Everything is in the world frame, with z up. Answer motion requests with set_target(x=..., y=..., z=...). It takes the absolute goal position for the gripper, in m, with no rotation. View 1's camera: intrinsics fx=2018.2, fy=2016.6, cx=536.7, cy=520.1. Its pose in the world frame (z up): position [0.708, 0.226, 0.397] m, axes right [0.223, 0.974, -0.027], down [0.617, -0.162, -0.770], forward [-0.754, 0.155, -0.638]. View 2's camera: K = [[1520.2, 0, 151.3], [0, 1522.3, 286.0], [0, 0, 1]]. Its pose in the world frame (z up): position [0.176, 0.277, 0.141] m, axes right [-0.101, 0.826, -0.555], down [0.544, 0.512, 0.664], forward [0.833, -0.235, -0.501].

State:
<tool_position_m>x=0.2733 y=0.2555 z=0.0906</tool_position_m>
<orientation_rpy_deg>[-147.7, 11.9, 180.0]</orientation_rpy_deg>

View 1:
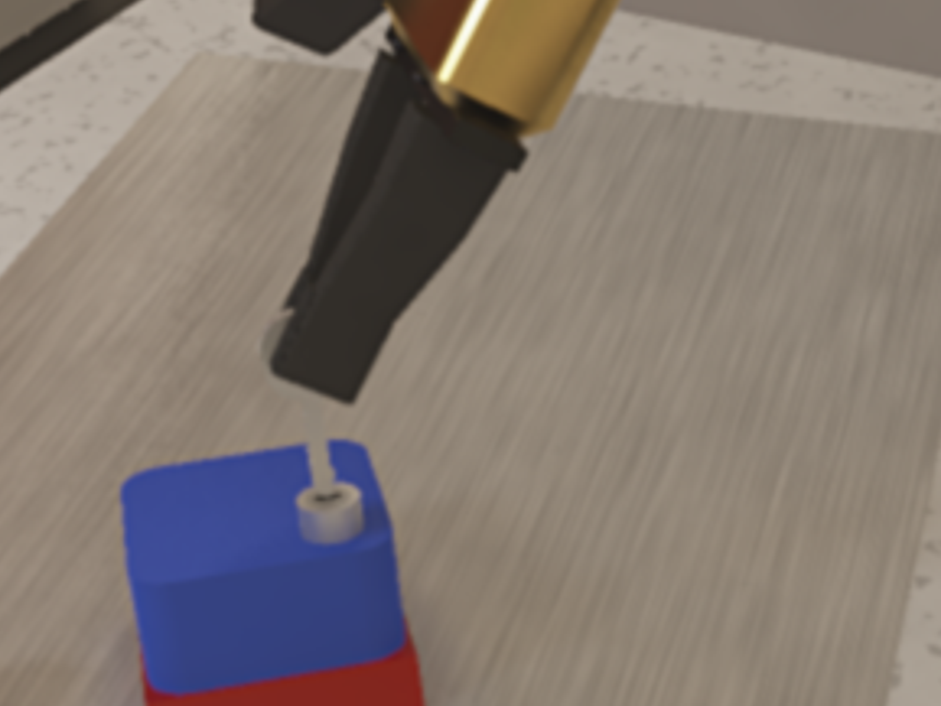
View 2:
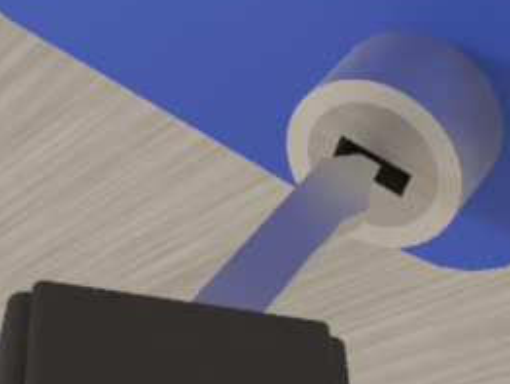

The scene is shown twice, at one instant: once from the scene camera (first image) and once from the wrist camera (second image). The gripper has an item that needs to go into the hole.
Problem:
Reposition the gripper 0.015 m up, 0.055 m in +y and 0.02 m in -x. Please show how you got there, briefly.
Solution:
Now at x=0.2733 y=0.2555 z=0.0906
Move by x=-0.0200 y=0.0550 z=0.0150
x: 0.2733 - 0.0200 = 0.2533
y: 0.2555 + 0.0550 = 0.3105
z: 0.0906 + 0.0150 = 0.1056
So: set_target(x=0.2533, y=0.3105, z=0.1056)
